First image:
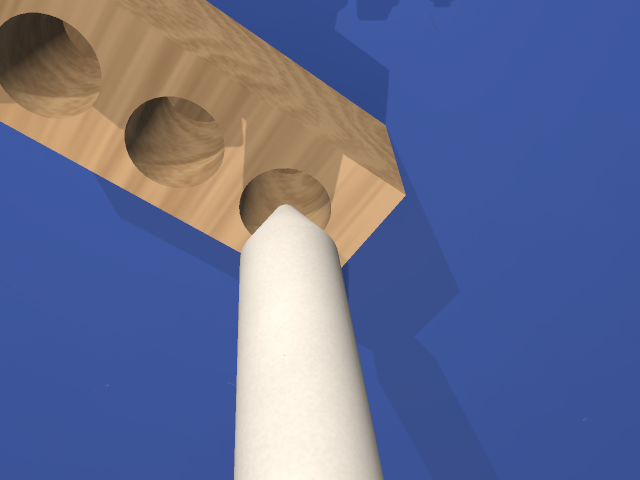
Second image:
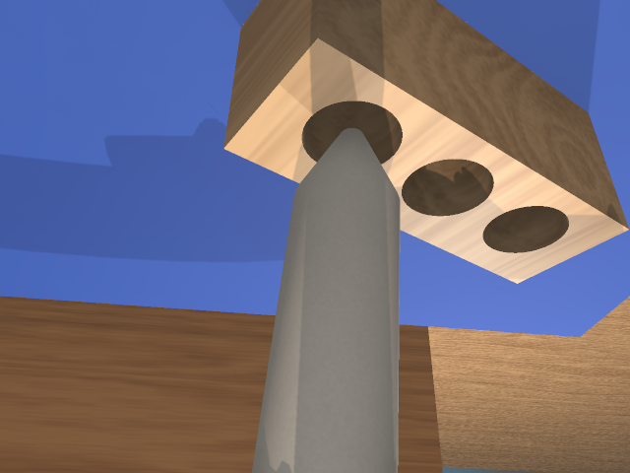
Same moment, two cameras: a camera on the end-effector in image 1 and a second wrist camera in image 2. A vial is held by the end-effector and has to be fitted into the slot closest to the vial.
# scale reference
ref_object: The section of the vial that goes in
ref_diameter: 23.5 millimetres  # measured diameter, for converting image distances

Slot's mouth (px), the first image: (285, 209)
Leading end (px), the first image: (285, 213)
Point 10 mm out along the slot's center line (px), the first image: (284, 229)
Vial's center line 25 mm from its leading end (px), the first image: (290, 271)
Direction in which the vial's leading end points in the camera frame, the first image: [-0.09, -0.57, 0.81]
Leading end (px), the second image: (352, 136)
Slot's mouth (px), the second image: (351, 138)
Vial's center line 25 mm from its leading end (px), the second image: (345, 217)
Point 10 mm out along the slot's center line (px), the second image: (352, 169)
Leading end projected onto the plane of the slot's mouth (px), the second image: (351, 135)
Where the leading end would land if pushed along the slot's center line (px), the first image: (285, 213)

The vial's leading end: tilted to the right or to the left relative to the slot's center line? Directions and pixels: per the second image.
Right

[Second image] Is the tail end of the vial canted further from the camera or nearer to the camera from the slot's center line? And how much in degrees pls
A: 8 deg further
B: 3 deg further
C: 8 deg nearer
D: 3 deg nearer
D

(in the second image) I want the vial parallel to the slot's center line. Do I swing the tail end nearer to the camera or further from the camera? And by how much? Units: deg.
3 deg further

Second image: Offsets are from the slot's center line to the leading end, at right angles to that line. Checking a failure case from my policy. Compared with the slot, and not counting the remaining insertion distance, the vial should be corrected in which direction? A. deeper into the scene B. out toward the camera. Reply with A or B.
A

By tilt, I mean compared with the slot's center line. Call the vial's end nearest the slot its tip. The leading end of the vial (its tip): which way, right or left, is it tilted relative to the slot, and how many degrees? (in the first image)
Left, 5°

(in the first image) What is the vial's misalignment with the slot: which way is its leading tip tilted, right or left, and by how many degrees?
Left, 5 degrees

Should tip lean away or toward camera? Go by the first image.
away

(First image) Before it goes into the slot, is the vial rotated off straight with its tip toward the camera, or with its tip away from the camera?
It's rotated with its tip toward the camera.
